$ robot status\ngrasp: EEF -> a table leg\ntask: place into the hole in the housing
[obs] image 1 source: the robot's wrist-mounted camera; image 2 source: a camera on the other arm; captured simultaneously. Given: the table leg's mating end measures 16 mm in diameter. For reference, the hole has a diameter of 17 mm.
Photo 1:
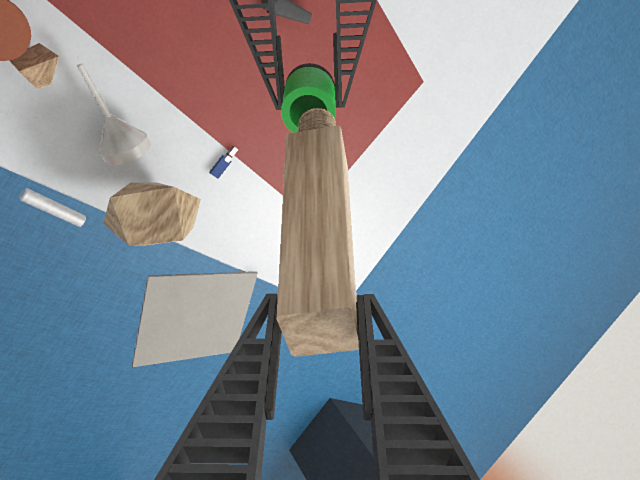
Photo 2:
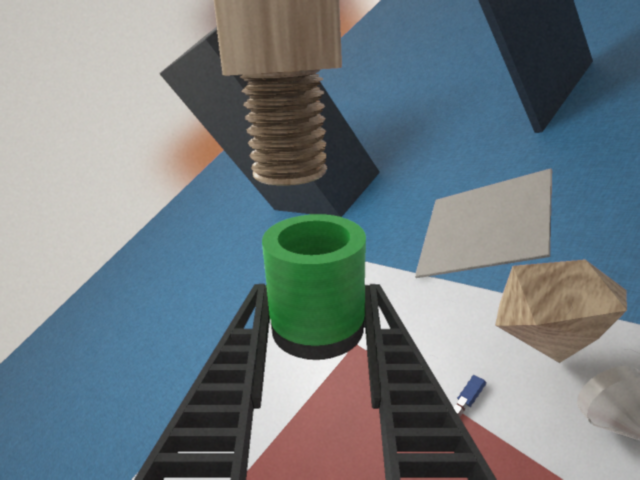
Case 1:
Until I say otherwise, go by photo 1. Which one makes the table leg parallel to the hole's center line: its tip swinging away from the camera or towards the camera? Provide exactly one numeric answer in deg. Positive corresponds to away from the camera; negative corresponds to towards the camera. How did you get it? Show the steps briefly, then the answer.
If it were straight, the table leg would be seen about 27° from end-on
It's seen about 29° from end-on
Its back end leans 29 - 27 = 2° away from the camera, so its tip points towards the camera
So: 2
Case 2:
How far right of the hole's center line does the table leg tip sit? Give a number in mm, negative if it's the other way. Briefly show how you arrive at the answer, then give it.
Tip at (317, 124), hole at (308, 113)
Gap along the axis ≈ 16.7 mm
Pushed straight in, it lands at (317, 107)
Its miss has a component of 9.1 px right
Scale that way ≈ 2.26 px/mm
Offset = 9.1 / 2.26 = 4.0 mm
So: 4.0
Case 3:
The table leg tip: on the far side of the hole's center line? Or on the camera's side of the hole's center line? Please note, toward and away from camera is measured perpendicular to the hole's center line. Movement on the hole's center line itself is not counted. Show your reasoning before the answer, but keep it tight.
Photo 1: tip at (317, 124), hole at (308, 113)
Photo 2: tip at (290, 173), hole at (313, 236)
Let g be the gap along the axis, d the offset away from photo 1's camera, and s the offset to the right in photo 1
s ≈ 4.0 mm
In photo 1 it looks 4.4 mm out along the axis: 0.44 g + 0.9 d - 0.02 s = 4.4
In photo 2 it looks 13.5 mm out along the axis: 0.88 g + 0.47 d + 0.07 s = 13.5
Solving: g = 16.7 mm, d = -3.2 mm
So: camera's side
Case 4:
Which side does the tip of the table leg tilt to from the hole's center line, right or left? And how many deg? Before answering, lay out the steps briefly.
Tip at (317, 124)
50 mm back along its center line: (318, 200)
If it were straight, that would be at (315, 196)
The difference has a component of 3.4 px right
At about 3.03 px/mm, that's 3.4 / 3.03 = 1.1 mm
Its back end leans asin(1.1 / 50) = 1° that way, so its tip points left
So: left, 1°
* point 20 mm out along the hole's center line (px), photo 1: (307, 135)
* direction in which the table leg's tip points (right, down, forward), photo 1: [-0.01, -0.69, 0.73]
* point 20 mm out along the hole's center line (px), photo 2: (310, 153)
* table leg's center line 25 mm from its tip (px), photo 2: (279, 44)
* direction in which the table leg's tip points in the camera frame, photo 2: [0.05, 0.89, 0.45]
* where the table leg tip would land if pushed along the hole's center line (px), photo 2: (294, 242)
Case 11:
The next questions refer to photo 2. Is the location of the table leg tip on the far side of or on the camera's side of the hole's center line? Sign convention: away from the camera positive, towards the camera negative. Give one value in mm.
-2.4
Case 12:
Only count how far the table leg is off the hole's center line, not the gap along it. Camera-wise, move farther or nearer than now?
Farther
